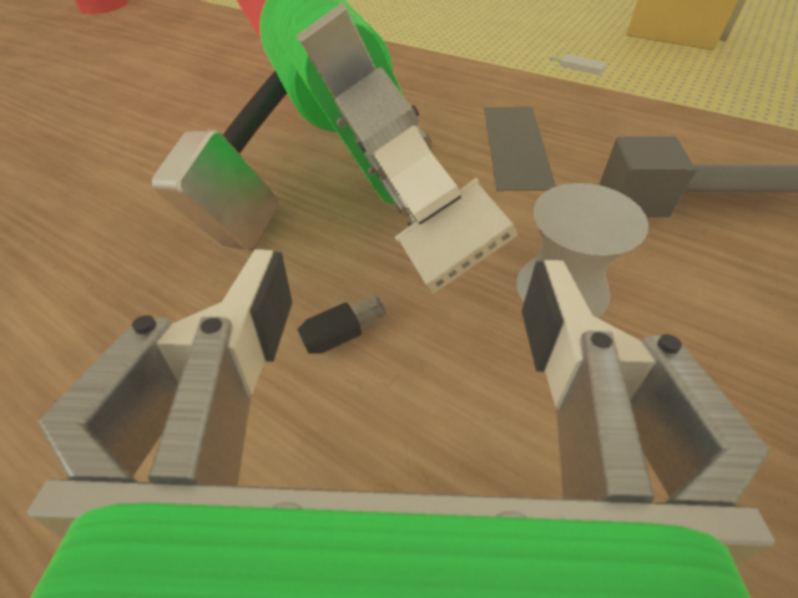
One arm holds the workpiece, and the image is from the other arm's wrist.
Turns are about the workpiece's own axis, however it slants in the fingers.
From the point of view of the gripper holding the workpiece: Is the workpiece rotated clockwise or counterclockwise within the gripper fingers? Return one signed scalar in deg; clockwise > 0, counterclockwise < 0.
4

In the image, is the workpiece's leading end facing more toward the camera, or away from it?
Toward
